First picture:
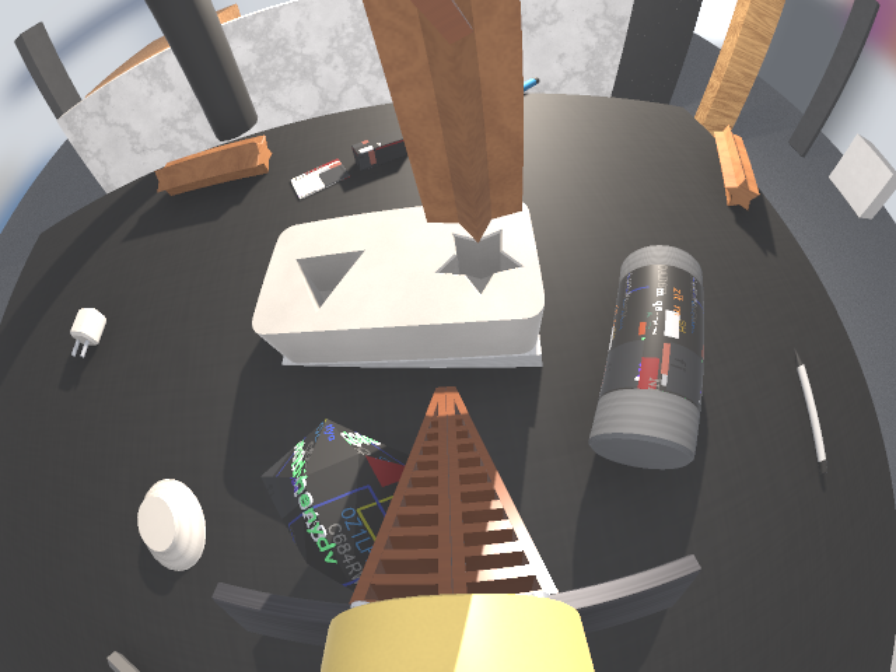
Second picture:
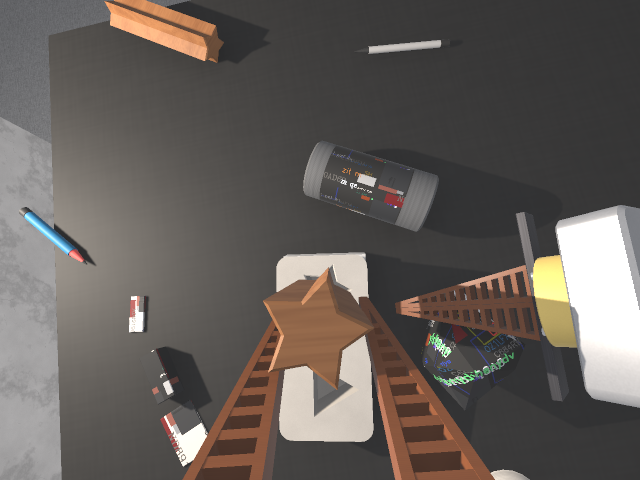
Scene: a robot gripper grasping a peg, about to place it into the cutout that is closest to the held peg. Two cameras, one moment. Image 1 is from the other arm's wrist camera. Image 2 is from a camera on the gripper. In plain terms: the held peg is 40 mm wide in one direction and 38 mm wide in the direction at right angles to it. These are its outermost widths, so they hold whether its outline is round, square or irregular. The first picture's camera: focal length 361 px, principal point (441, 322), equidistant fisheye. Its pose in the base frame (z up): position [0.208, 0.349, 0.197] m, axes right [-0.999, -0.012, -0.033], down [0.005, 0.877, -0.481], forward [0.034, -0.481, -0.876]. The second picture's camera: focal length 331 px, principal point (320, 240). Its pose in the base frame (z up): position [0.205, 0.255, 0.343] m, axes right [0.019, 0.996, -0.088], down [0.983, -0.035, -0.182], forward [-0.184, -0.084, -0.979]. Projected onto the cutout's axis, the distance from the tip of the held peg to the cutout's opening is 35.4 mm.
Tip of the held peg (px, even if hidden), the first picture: (473, 207)
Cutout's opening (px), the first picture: (478, 258)
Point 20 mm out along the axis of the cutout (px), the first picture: (475, 231)
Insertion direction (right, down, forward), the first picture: [0.15, 0.48, 0.87]
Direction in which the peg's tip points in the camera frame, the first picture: [0.15, 0.43, 0.89]
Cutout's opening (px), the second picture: (325, 290)
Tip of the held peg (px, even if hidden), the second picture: (322, 293)
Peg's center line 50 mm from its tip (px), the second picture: (320, 301)
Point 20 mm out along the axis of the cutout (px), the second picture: (323, 292)
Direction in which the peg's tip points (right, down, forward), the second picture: [0.03, 0.07, 1.00]
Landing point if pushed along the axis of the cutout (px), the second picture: (325, 290)
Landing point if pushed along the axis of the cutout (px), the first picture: (478, 258)
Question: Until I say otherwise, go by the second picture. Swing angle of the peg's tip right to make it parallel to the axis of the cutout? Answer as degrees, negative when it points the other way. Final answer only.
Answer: 3
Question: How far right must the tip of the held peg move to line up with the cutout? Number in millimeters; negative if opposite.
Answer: 0.0
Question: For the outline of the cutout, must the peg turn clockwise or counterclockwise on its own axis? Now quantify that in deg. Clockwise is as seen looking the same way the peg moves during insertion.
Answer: Clockwise, 3°
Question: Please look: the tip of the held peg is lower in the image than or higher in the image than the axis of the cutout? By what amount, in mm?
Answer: 0.0 mm
